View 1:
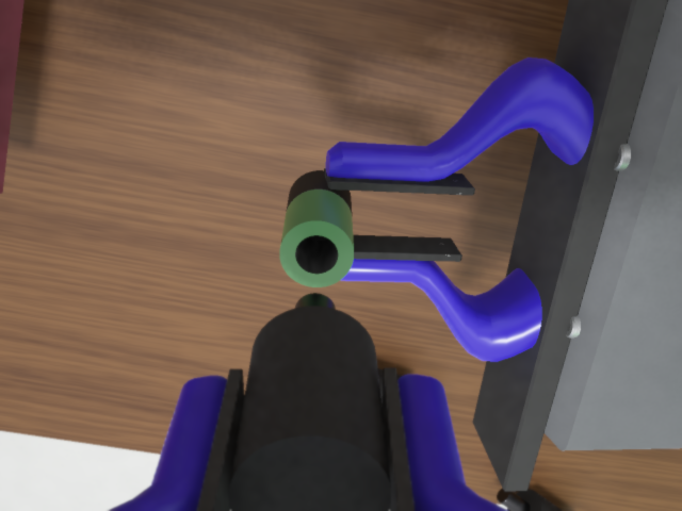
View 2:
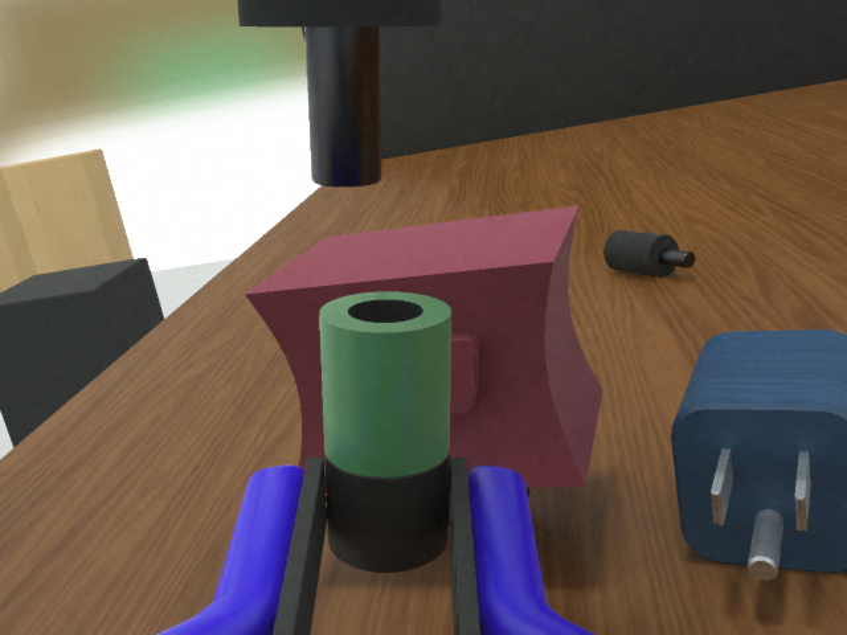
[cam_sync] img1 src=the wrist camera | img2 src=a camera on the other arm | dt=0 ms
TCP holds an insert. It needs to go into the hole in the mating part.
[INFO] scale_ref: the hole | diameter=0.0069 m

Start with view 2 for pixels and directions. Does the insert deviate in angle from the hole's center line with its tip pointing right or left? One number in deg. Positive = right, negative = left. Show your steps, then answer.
Tip at (346, 180)
10 mm back along its center line: (342, 60)
If it were straight, that would be at (343, 60)
The difference has a component of 0.5 px left
At about 12.1 px/mm, that's 0.5 / 12.1 = 0.0 mm
Its back end leans asin(0.0 / 10) = 0° that way
Final answer: 0

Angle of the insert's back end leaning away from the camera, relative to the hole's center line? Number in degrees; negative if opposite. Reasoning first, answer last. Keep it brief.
If it were straight, the insert would be seen about 80° from end-on
It's seen about 80° from end-on
Its back end leans 80 - 80 = 0°
Final answer: 0

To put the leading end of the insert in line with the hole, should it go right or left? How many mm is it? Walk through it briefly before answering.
Tip at (346, 180), hole at (385, 310)
Gap along the axis ≈ 11.9 mm
Pushed straight in, it lands at (350, 311)
Its miss has a component of 35.4 px left
Scale that way ≈ 10.99 px/mm
Offset = 35.4 / 10.99 = 3.2 mm
Final answer: 3.2 mm right

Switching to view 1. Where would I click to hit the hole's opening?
(316, 254)

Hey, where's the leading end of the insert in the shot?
(315, 309)

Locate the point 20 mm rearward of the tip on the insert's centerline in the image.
(313, 393)

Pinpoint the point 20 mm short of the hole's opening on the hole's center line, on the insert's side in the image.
(313, 319)

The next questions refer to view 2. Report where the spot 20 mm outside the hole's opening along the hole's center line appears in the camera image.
(382, 84)

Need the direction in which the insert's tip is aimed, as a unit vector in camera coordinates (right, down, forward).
[0.00, 0.94, 0.33]

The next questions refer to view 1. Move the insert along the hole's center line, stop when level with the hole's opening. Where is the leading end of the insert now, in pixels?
(317, 272)
